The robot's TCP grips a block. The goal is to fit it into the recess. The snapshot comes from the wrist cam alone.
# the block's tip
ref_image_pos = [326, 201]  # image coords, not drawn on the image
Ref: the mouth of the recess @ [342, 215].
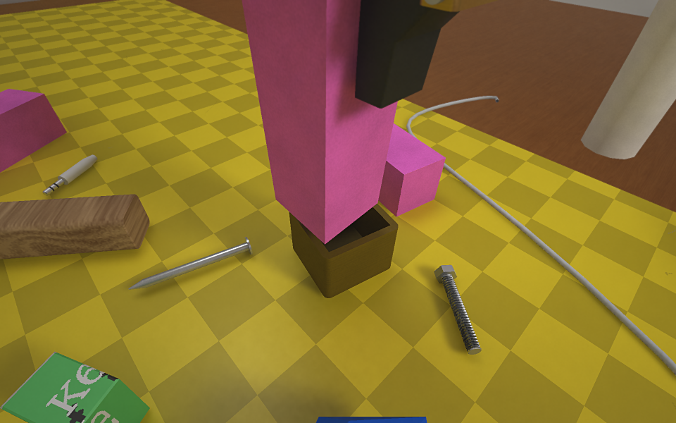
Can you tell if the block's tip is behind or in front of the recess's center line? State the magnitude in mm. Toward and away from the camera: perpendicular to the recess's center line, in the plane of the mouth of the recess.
4.7 mm in front

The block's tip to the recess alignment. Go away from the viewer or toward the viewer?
away

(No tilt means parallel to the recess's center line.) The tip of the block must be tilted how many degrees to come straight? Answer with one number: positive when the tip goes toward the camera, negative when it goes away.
+9°

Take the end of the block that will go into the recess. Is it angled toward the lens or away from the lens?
Away from the lens

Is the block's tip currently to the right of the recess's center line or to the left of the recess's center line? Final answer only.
left

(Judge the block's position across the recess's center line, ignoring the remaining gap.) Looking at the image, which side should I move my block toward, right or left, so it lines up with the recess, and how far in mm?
Right, 7.1 mm

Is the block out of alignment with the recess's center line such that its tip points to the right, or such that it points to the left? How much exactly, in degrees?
1 deg left

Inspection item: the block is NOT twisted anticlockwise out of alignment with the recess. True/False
False
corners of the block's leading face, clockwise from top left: [275, 199], [328, 165], [377, 203], [324, 244]
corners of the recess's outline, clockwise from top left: [295, 207], [352, 186], [390, 225], [328, 252]
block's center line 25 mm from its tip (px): [327, 159]
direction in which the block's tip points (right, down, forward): [-0.04, 0.62, 0.78]
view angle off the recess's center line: 47 deg
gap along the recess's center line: 13.2 mm
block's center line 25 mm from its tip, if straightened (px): [326, 153]
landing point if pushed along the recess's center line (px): [327, 222]
